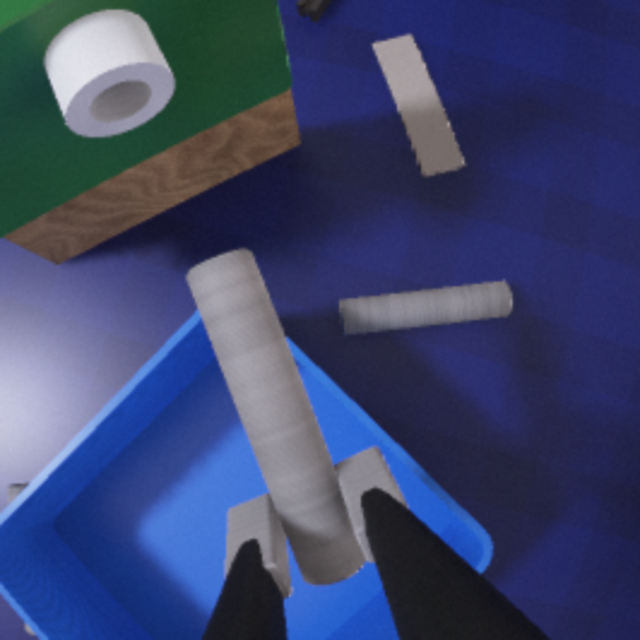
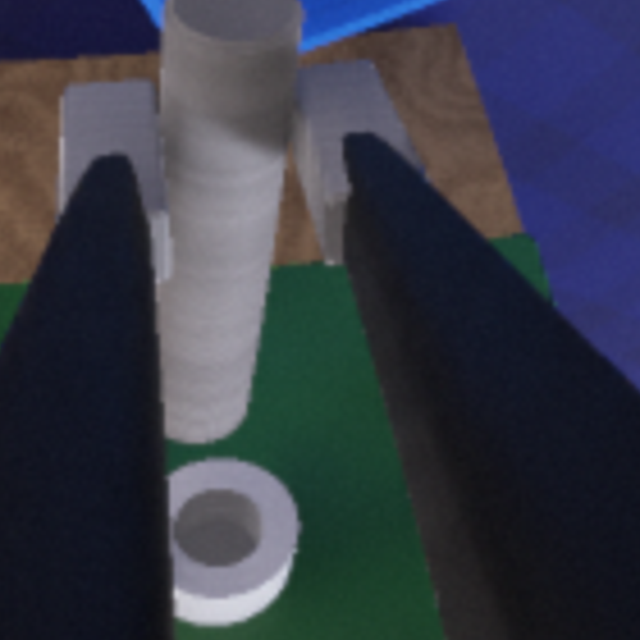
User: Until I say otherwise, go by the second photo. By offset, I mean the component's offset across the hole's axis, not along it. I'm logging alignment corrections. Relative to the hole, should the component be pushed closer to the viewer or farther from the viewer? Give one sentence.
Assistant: It should be pushed closer to the viewer.

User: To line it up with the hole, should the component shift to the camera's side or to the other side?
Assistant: the camera's side

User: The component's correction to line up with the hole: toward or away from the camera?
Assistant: Toward

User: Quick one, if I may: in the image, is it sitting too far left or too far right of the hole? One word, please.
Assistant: left

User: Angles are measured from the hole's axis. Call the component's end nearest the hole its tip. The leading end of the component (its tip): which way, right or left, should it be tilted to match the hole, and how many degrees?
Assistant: Right, 2.6°

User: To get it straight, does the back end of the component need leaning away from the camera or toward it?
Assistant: Toward the camera

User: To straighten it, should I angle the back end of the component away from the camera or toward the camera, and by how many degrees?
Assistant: Toward the camera, 8.7 degrees

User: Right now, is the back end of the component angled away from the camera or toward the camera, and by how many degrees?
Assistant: Away from the camera, 8.7 degrees
